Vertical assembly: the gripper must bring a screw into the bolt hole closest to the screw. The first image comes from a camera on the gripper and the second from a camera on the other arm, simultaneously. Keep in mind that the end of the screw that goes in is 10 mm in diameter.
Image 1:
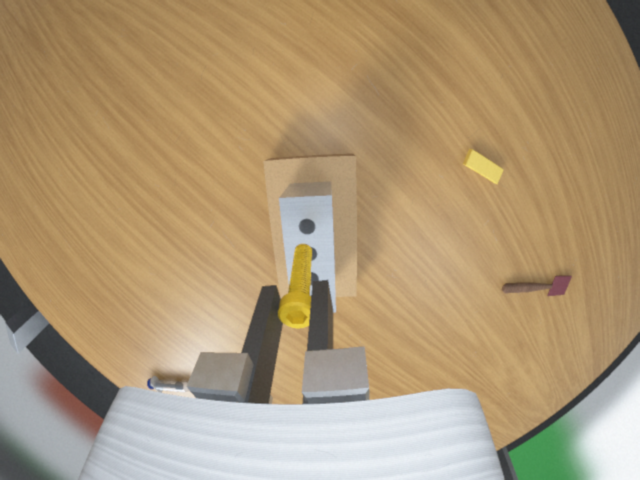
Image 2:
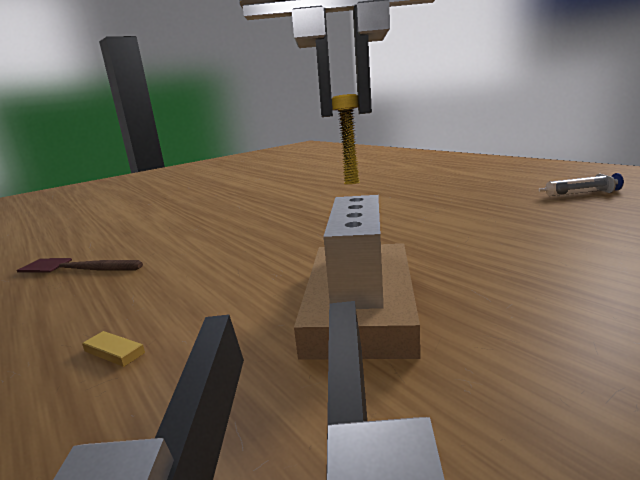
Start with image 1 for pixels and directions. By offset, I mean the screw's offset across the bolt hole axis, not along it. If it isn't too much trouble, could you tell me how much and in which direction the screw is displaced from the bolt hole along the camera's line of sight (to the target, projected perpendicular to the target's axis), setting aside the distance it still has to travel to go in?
5.2 mm away from the camera

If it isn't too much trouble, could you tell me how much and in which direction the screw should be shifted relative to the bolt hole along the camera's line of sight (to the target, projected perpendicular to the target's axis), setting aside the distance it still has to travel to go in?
5.2 mm toward the camera

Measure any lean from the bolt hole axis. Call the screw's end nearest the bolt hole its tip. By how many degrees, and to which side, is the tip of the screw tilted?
3° to the left

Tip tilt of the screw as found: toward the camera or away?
As found, the tip is tilted 7° toward the camera.

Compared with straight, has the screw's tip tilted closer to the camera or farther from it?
Closer to the camera.
